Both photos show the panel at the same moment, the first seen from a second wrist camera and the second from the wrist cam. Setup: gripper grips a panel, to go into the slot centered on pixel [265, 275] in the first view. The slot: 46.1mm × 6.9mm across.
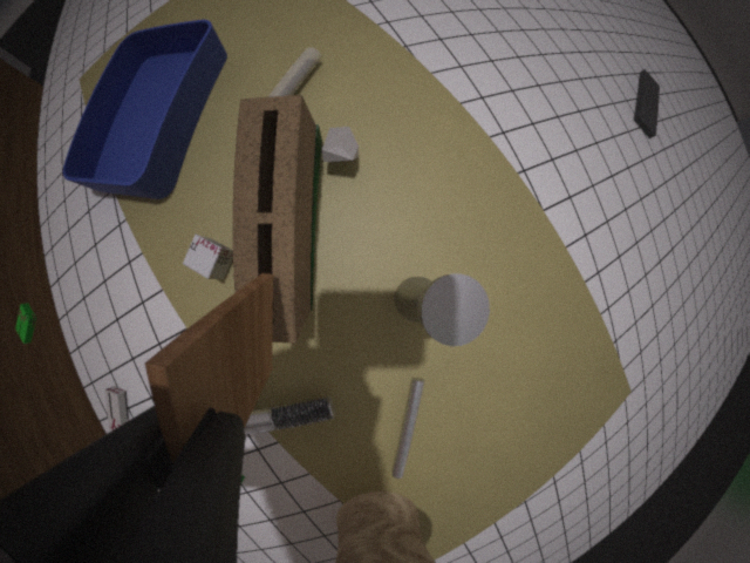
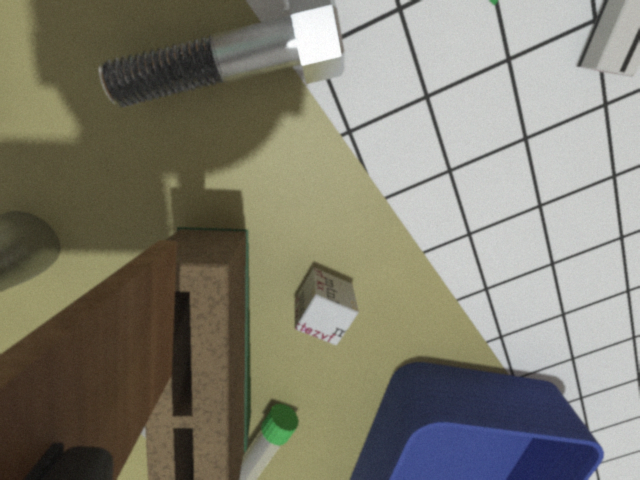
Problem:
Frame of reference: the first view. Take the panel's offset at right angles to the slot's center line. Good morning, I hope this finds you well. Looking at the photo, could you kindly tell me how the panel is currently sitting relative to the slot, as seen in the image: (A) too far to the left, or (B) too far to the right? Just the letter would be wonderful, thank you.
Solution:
B
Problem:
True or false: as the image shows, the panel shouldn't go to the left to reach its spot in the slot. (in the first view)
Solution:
False
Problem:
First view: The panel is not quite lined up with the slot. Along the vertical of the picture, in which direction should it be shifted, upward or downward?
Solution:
Upward
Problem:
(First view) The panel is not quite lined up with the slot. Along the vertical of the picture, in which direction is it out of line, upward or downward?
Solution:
Downward
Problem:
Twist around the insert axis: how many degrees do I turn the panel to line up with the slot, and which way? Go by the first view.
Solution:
4°, counterclockwise
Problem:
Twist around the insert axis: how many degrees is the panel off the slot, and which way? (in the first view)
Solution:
4°, clockwise
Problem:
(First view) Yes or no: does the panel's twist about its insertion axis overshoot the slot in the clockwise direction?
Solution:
Yes
